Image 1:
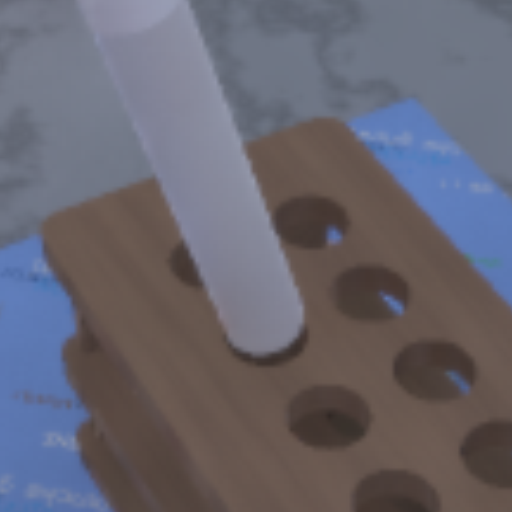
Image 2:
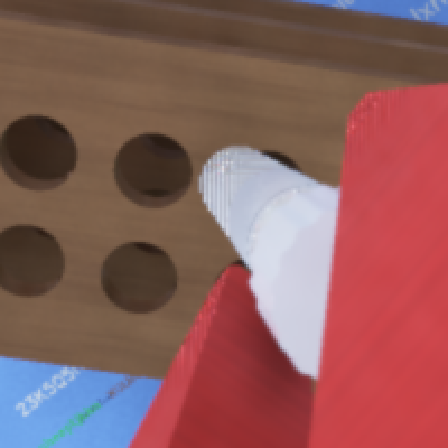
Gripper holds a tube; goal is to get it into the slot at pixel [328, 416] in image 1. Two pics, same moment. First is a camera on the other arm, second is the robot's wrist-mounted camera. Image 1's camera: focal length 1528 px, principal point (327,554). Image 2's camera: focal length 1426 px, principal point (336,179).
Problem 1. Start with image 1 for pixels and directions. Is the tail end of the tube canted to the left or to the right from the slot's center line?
left

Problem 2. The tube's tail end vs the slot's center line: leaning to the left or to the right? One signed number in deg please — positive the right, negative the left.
-15

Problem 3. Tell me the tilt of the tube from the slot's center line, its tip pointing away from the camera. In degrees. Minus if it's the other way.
2

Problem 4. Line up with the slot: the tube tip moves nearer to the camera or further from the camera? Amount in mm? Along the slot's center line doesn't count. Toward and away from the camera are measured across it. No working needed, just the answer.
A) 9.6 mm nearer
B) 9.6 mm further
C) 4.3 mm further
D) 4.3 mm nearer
A

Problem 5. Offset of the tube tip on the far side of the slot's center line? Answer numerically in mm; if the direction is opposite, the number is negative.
9.6
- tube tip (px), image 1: (267,326)
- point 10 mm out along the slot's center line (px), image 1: (330,365)
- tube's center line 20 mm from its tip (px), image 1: (223,219)
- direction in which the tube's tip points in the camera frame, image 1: [0.23, 0.53, 0.82]
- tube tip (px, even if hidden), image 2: (237,183)
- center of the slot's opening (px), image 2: (153,170)
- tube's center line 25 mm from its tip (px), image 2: (254,198)
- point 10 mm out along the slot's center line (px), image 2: (144,191)
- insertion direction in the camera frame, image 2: [-0.01, -0.29, 0.96]
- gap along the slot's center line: 6.9 mm
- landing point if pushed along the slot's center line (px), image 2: (240,169)
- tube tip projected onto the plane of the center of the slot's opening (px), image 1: (267,361)
